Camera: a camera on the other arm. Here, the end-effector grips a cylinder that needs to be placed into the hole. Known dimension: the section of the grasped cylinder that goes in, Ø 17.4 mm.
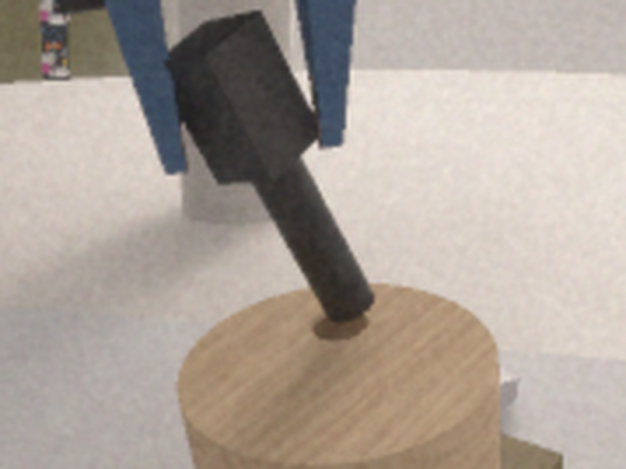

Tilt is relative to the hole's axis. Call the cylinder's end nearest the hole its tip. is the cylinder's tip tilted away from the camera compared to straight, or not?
yes
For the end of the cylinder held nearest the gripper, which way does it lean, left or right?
left
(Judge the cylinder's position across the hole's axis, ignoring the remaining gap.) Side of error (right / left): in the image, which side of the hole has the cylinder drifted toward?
Right
